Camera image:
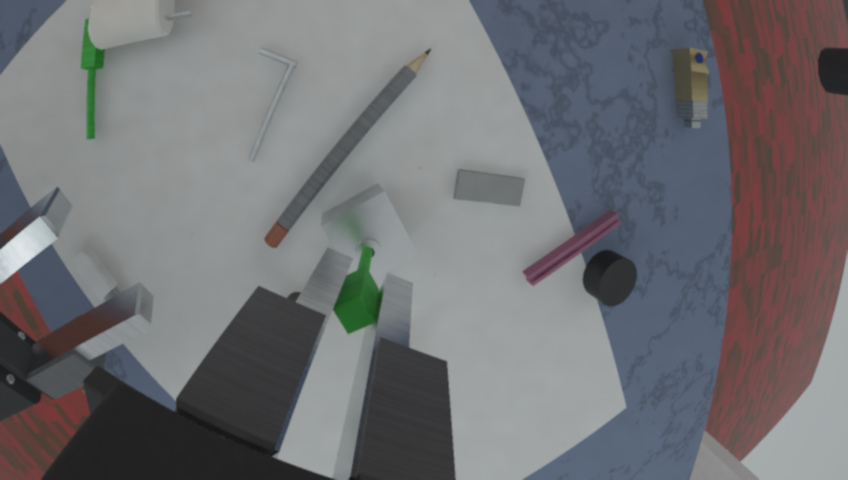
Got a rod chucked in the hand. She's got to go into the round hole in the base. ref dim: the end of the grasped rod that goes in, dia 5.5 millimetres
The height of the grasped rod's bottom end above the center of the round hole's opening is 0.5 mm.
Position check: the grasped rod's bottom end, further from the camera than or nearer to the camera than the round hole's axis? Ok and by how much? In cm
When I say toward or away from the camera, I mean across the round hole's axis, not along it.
0.1 cm nearer

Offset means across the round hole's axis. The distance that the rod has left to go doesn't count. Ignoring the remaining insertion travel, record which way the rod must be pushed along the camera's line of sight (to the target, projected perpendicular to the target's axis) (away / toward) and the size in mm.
Away, 1 mm

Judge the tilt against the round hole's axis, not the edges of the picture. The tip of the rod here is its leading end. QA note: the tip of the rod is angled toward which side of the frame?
Right

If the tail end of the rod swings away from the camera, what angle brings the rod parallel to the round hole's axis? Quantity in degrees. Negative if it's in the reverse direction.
4

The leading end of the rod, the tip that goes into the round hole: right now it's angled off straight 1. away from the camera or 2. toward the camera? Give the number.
1

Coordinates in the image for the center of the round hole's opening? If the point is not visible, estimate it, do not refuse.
[369, 252]

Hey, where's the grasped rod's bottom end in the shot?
[367, 251]

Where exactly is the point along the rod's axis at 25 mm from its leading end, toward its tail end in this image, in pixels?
[363, 268]

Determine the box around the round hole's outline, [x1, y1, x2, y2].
[363, 247, 374, 258]

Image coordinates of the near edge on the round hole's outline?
[367, 247]

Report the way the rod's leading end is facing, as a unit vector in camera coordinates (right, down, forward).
[-0.08, -0.25, 0.96]

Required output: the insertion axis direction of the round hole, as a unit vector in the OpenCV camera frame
[-0.24, -0.28, 0.93]

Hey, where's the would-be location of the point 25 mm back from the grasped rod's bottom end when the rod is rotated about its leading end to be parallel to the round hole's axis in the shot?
[372, 269]

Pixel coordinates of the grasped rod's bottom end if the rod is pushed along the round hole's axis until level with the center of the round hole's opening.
[367, 251]
